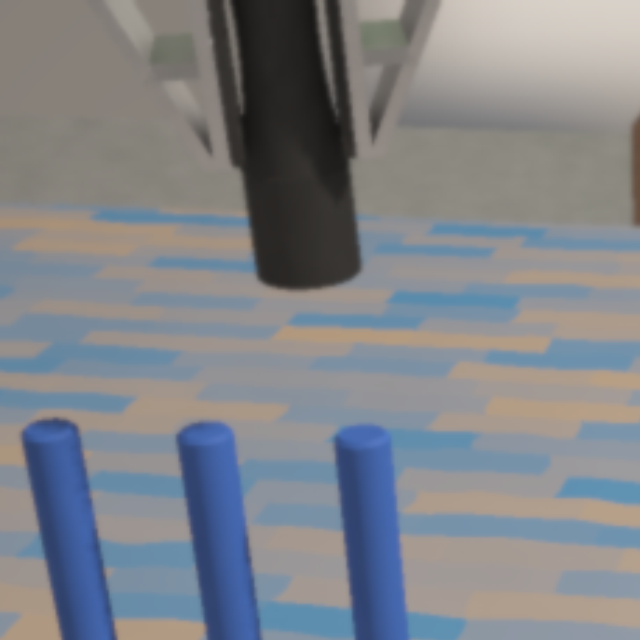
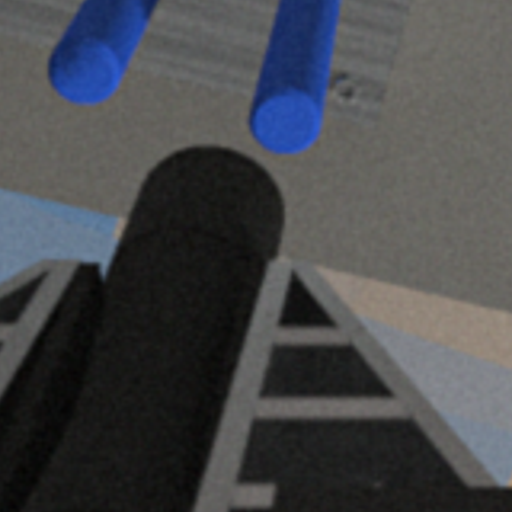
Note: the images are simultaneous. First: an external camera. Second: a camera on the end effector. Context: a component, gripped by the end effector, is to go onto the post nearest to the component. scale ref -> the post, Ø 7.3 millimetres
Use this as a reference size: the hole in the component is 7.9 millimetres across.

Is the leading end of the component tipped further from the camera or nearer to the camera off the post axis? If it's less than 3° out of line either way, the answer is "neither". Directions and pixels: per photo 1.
neither
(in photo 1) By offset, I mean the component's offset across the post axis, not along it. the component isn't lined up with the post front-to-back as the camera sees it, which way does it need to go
forward, toward the camera
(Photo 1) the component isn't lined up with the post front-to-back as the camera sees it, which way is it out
back, away from the camera
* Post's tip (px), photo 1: [361, 433]
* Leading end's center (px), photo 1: [310, 273]
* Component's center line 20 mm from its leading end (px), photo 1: [288, 109]
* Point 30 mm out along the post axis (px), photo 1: [338, 201]
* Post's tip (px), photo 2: [284, 123]
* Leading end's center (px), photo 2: [211, 210]
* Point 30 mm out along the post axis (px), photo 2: [249, 286]
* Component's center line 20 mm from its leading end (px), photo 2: [167, 351]
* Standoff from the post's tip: 21 mm
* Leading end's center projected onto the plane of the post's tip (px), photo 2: [240, 107]
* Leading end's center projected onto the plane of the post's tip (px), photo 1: [327, 430]
